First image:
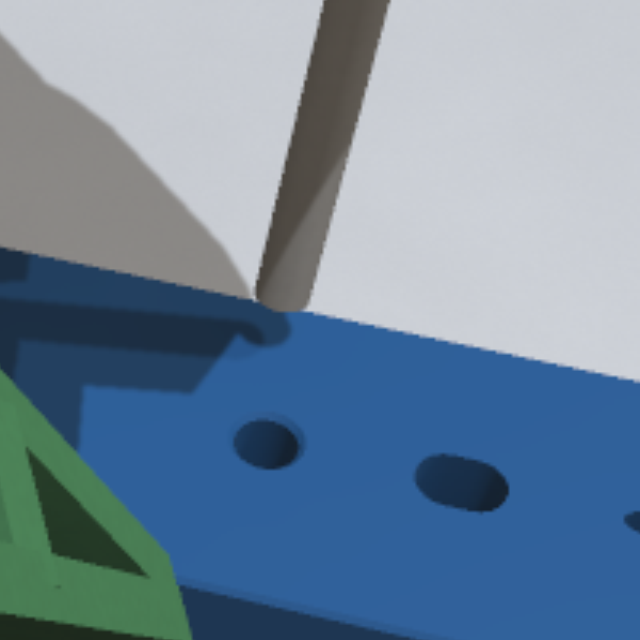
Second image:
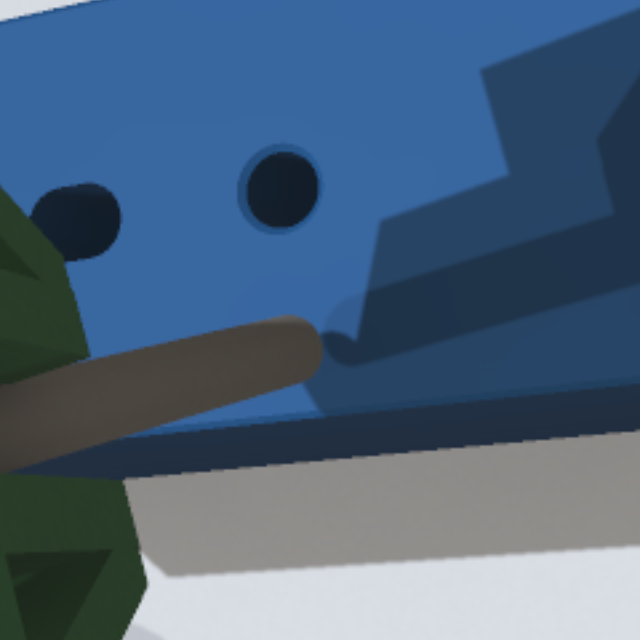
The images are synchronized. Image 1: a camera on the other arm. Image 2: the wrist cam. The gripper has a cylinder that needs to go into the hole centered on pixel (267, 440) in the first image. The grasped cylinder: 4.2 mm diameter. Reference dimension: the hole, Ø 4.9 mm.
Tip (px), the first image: x=281, y=295
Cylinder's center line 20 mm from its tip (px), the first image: x=344, y=49
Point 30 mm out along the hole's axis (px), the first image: x=339, y=105
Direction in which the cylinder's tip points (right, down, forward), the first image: [-0.11, 0.68, 0.73]
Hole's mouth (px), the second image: x=279, y=189
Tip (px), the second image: x=289, y=349
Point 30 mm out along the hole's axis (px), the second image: x=59, y=115
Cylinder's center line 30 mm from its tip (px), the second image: x=53, y=412
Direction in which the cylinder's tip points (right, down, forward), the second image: [0.53, -0.14, 0.83]
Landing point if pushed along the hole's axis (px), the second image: x=315, y=354
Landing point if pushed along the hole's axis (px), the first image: x=273, y=336
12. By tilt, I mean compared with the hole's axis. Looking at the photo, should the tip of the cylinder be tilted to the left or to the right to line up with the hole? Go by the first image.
To the right.
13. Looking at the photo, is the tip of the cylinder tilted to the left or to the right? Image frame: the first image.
To the left.
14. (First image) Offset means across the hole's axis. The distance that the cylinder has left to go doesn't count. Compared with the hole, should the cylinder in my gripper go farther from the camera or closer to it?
It should go closer to the camera.
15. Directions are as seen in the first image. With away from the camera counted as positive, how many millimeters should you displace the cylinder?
-10.7 mm
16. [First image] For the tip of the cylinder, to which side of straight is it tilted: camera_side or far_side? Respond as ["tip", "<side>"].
["tip", "camera_side"]
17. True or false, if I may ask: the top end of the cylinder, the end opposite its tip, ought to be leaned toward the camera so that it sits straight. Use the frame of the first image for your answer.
True
